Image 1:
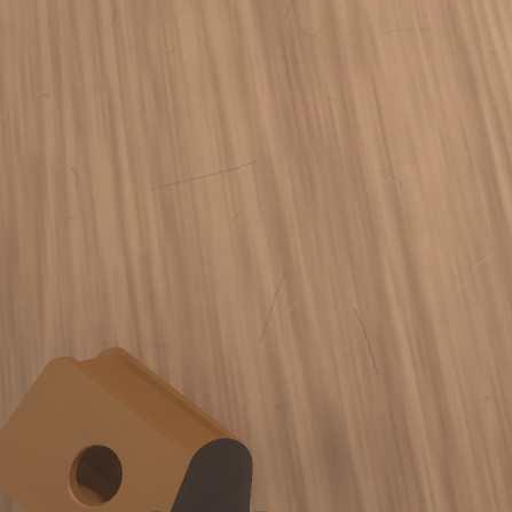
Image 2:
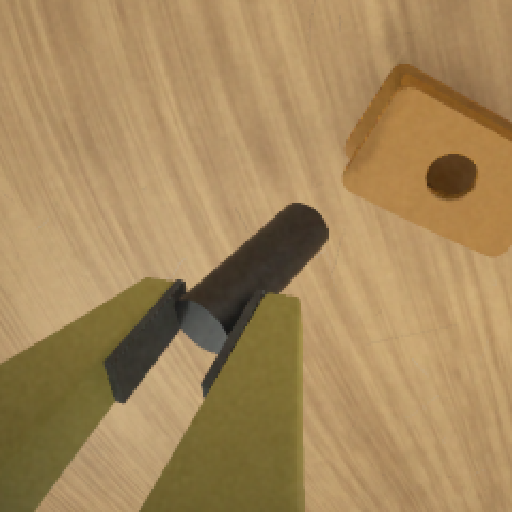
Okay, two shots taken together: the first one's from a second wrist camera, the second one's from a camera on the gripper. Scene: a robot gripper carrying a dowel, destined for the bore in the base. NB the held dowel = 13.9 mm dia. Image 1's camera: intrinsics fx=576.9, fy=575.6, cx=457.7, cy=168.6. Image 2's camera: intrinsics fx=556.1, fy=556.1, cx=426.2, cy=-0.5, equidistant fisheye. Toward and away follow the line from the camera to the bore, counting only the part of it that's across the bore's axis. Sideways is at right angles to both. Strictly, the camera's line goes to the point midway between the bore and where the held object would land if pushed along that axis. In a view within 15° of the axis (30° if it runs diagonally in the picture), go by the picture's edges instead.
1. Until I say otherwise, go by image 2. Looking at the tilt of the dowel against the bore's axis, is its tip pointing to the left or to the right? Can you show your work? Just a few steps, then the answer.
Tip at (304, 226)
30 mm back along its center line: (237, 291)
If it were straight, that would be at (292, 301)
The difference has a component of 56.0 px to the left
At about 4.61 px/mm, that's 56.0 / 4.61 = 12.1 mm
Its tail end leans asin(12.1 / 30) = 24° that way, so its tip points to the right
Answer: right

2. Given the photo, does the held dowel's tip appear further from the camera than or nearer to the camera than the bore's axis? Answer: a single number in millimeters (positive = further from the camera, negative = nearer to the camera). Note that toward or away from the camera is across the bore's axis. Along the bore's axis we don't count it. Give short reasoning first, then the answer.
Image 2: tip at (304, 226), bore at (452, 177)
Image 1: tip at (220, 470), bore at (94, 476)
Let g be the gap along the axis, d the offset away from image 2's camera, and s the offset to the right in image 2
s ≈ -39.4 mm
In image 2 it looks 2.0 mm out along the axis: 0.49 g + 0.84 d + 0.23 s = 2.0
In image 1 it looks -22.0 mm out along the axis: 0.63 g - 0.32 d + 0.71 s = -22.0
Solving: g = 12.5 mm, d = 5.9 mm
Answer: +5.9

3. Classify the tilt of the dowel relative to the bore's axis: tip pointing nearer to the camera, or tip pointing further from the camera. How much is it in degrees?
1° further
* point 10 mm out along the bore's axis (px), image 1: (63, 491)
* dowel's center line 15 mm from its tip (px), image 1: (214, 495)
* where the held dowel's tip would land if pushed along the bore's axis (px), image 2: (308, 202)
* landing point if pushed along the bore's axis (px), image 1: (245, 453)
